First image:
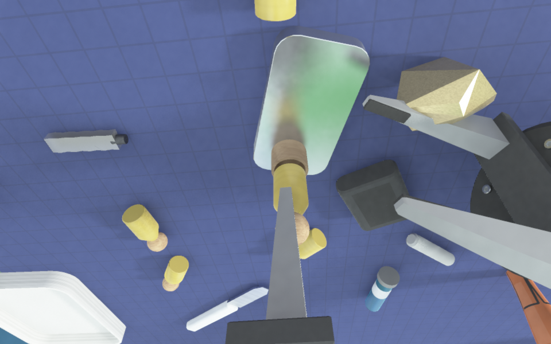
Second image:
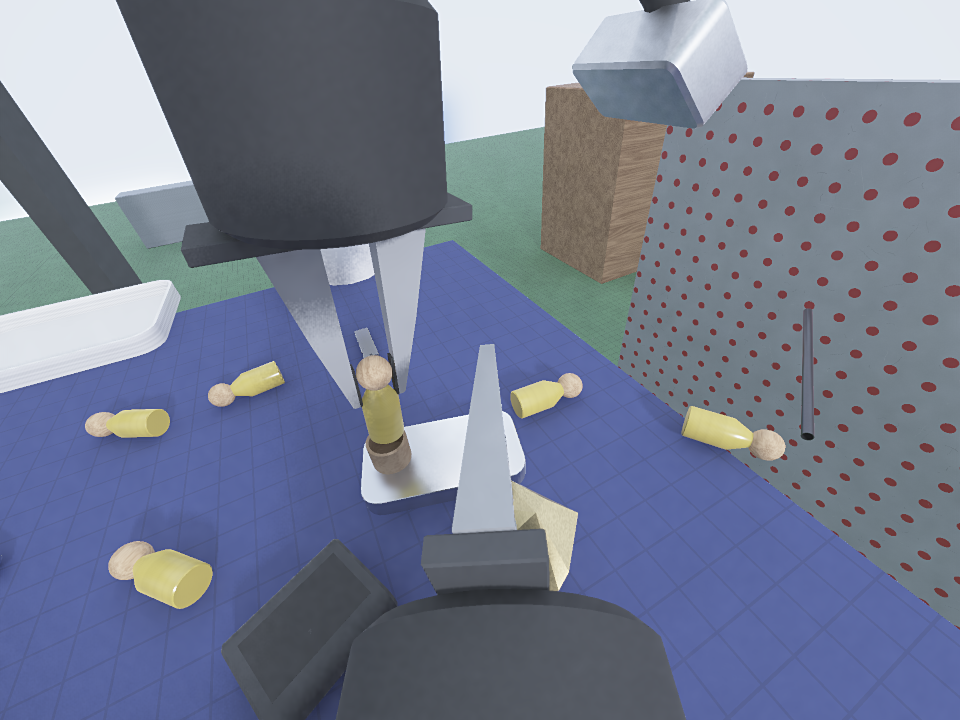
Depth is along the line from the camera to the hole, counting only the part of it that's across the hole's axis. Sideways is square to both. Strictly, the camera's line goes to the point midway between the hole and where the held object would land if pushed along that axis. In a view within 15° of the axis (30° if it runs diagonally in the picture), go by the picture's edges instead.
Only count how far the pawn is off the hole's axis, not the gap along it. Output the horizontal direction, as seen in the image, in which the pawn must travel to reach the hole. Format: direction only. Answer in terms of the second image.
left
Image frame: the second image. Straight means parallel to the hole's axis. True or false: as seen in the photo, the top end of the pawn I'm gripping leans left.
False
